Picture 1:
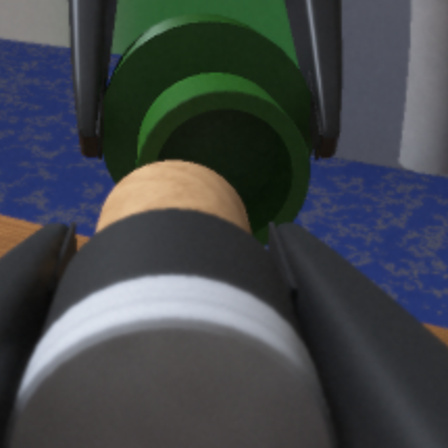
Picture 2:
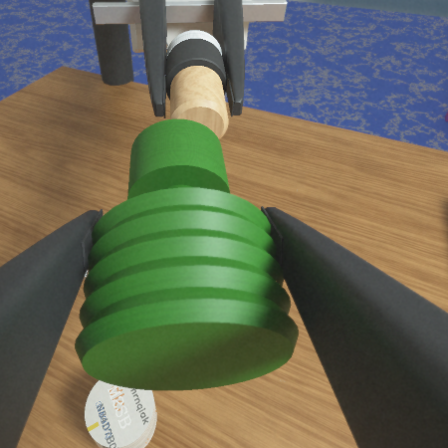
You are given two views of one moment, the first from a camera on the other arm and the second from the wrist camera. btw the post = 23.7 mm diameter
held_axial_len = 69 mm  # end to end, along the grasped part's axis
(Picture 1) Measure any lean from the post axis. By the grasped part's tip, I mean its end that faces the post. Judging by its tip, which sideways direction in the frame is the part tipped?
Right
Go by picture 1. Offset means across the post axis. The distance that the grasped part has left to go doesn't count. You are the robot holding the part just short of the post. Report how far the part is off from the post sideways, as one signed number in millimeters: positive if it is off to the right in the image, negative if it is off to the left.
+9.3 mm
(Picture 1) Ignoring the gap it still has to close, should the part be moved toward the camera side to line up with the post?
No
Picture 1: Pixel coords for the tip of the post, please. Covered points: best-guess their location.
[173, 227]
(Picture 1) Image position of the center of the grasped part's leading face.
[223, 176]
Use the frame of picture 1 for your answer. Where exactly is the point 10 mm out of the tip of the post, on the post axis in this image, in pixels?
[174, 207]
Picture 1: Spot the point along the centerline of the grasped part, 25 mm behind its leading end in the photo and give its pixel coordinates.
[212, 144]
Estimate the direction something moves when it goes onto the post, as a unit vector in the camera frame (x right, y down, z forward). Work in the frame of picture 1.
[0.02, 0.29, -0.96]
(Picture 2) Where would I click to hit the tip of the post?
[199, 127]
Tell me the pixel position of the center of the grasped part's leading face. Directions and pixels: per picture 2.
[176, 154]
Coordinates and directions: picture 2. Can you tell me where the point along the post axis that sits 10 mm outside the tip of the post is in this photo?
[200, 143]
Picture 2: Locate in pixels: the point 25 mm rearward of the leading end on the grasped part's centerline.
[179, 210]
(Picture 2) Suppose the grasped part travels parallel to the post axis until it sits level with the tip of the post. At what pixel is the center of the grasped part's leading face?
[176, 122]
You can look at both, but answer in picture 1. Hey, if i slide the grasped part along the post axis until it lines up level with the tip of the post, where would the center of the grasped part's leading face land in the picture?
[231, 212]
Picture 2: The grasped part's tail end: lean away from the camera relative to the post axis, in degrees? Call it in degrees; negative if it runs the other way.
1.0
